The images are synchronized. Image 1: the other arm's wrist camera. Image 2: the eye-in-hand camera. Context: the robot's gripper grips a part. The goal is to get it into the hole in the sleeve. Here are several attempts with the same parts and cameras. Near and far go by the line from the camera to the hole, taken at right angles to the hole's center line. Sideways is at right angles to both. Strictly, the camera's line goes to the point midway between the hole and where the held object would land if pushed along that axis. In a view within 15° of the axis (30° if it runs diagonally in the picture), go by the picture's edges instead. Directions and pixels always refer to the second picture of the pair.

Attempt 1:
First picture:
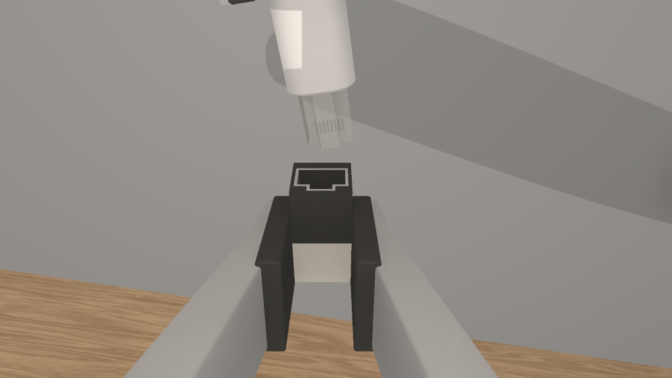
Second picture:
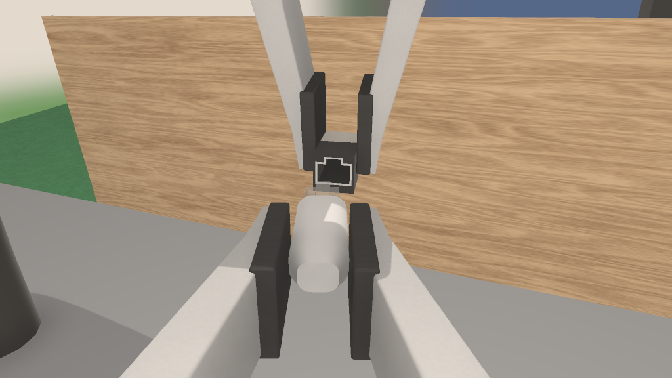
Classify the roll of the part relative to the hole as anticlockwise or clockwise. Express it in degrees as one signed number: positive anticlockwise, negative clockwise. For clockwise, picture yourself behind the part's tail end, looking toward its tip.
0
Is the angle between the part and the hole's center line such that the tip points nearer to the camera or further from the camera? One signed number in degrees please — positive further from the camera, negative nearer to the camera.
3
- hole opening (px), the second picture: (333, 174)
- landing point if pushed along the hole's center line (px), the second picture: (326, 186)

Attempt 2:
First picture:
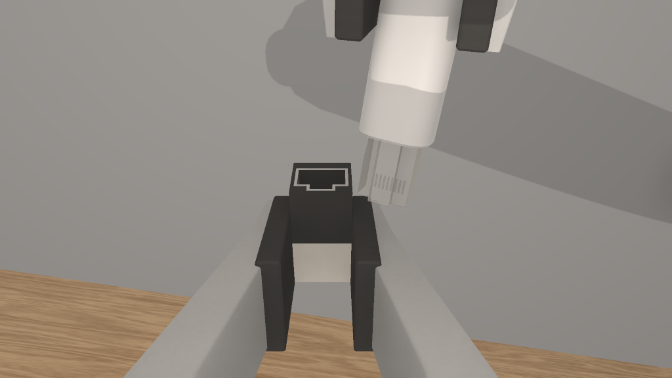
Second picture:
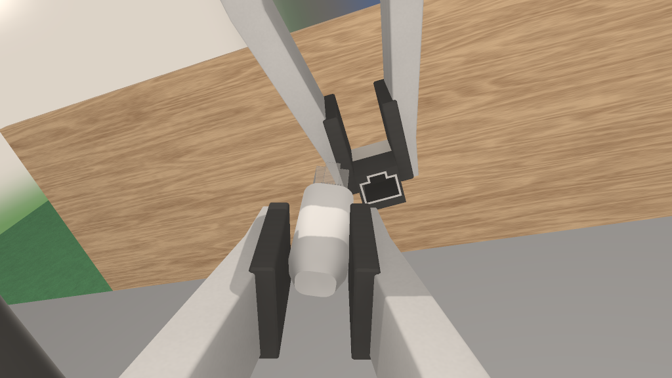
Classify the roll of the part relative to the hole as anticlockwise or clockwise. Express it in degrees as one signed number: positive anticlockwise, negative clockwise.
-22
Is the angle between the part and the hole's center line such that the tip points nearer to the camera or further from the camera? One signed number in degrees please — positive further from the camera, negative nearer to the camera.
-11
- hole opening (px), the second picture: (380, 189)
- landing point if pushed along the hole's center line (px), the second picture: (332, 173)

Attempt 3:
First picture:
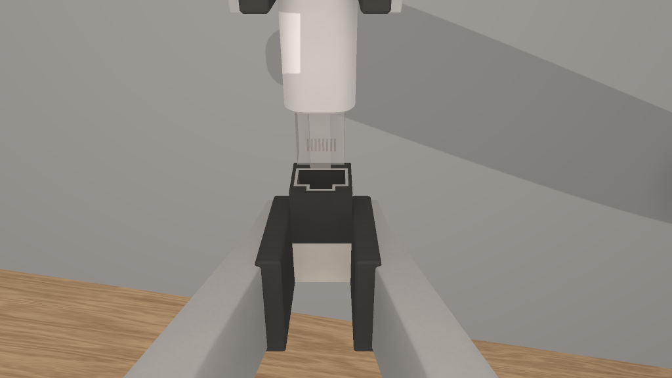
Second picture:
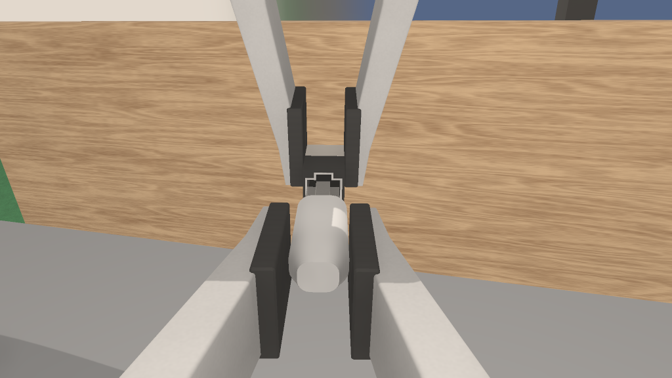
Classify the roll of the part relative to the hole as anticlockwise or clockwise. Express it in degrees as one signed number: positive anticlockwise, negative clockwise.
0
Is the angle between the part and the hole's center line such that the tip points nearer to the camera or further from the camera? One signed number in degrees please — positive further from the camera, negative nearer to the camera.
0
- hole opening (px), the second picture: (323, 189)
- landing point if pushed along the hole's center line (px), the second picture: (323, 189)
